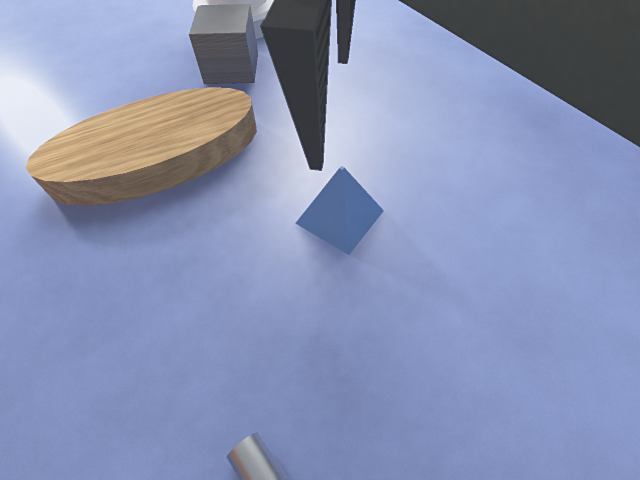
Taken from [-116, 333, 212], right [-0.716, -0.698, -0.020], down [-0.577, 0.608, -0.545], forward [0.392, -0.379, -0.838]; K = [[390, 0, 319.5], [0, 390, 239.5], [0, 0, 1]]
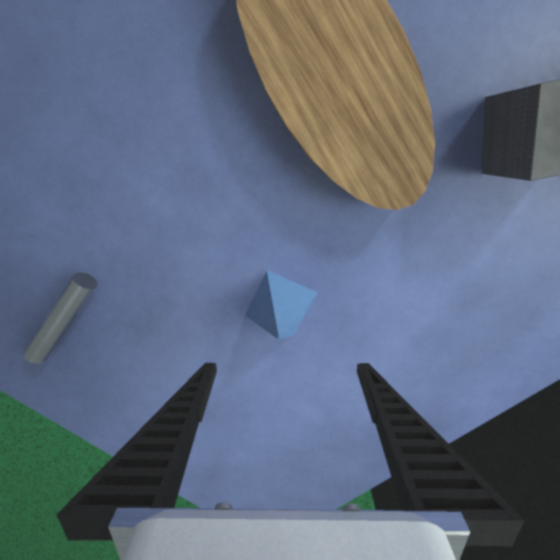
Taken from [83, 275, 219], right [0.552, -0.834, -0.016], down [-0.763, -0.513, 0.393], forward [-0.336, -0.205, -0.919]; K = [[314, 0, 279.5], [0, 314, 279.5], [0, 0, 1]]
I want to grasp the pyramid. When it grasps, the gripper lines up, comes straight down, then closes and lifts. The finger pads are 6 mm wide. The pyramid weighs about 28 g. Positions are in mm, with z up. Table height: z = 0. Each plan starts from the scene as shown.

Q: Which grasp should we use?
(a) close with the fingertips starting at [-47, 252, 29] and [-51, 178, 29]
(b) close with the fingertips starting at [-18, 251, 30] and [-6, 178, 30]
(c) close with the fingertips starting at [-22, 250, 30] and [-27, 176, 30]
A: (b)

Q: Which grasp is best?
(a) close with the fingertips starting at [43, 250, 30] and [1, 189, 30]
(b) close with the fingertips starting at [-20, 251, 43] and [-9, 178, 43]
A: (b)
